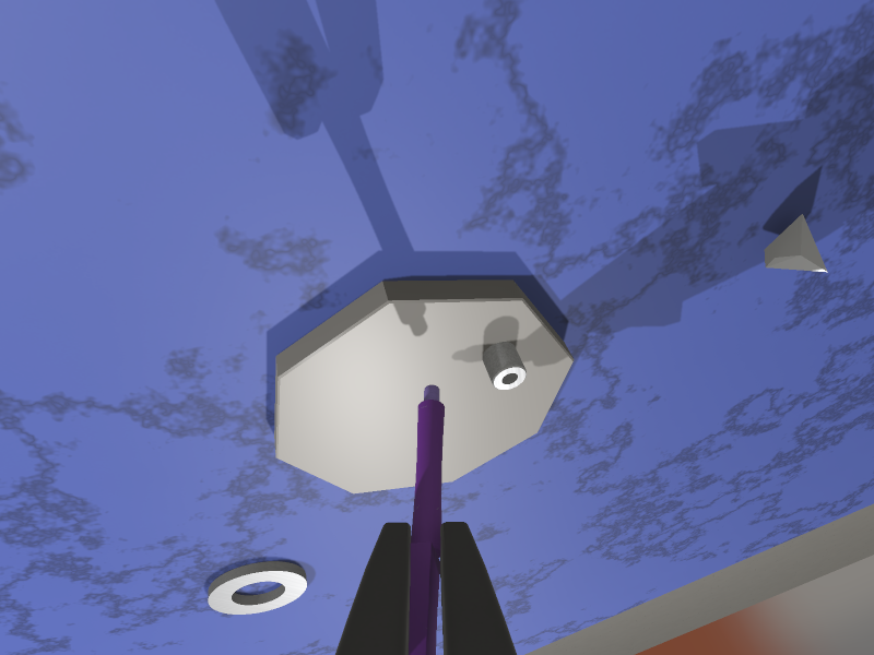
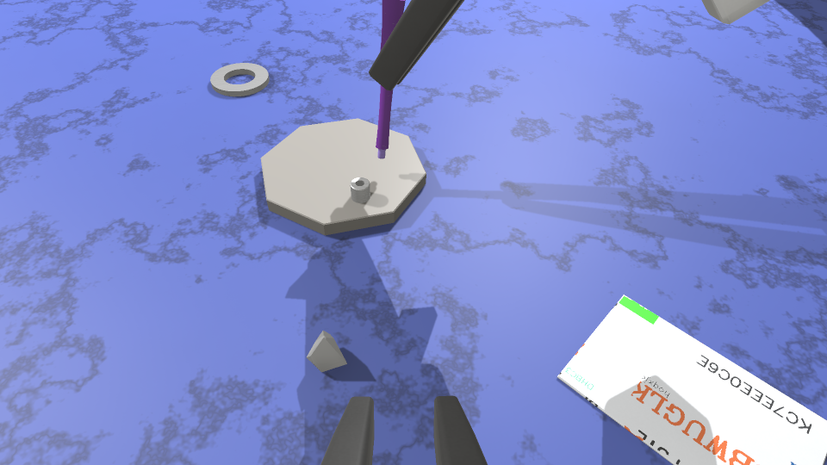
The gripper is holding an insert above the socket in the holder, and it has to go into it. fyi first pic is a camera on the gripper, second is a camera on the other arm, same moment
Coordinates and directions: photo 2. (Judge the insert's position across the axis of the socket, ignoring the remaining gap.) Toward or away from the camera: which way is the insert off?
Away from the camera
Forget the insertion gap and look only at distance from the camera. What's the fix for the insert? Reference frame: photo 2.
Move it toward the camera.
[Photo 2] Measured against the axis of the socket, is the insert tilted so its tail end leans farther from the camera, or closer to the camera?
Farther
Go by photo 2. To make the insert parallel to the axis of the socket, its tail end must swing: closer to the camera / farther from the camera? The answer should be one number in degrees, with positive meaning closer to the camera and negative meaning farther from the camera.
15
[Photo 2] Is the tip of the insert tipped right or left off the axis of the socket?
Left
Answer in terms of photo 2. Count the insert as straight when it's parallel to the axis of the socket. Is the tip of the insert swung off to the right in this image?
No.
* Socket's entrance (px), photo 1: (509, 378)
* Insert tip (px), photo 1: (432, 389)
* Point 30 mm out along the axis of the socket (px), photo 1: (547, 463)
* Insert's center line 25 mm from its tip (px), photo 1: (429, 466)
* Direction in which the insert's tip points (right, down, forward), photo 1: [0.02, -0.72, 0.70]
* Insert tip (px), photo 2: (381, 157)
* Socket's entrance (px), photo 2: (360, 183)
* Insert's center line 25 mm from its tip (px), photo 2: (384, 116)
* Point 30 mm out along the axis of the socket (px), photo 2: (357, 138)
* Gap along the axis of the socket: 1.3 mm
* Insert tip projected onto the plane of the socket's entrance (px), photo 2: (381, 159)
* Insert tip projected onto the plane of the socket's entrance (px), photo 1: (430, 386)
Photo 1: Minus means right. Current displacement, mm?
22.3 mm
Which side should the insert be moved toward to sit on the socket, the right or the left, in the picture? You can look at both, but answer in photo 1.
right
